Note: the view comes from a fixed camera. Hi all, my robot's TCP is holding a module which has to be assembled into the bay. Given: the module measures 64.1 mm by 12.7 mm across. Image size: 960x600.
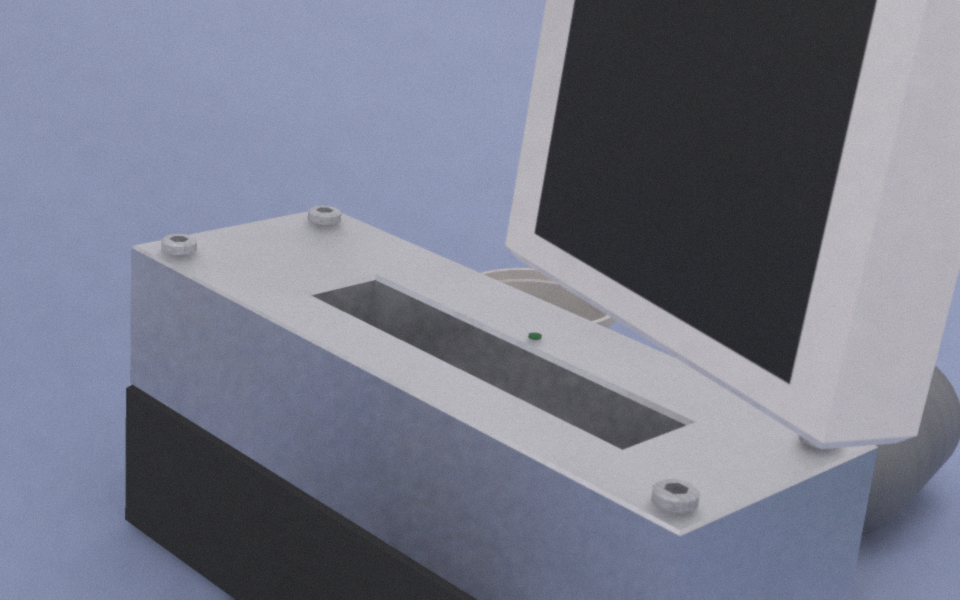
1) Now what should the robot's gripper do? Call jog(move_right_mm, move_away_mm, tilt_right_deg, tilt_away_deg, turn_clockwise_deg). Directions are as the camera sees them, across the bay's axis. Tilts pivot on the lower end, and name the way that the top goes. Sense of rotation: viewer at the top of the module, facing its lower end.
jog(-25.3, 38.4, -4, -4, -15)
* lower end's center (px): (684, 340)
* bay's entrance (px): (485, 352)
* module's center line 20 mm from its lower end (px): (718, 175)
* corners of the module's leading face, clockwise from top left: (517, 258), (581, 258), (895, 443), (821, 449)
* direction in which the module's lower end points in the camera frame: [-0.16, 0.94, 0.29]
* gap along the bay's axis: 0.0203 m
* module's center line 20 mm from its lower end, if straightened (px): (706, 176)
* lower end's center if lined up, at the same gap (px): (497, 218)
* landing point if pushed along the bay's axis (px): (663, 494)
